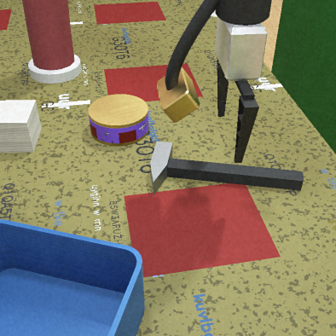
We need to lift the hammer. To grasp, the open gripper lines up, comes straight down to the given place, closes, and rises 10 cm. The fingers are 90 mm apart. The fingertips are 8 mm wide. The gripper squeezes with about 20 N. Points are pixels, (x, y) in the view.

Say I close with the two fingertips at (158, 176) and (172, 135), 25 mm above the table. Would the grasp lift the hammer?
No
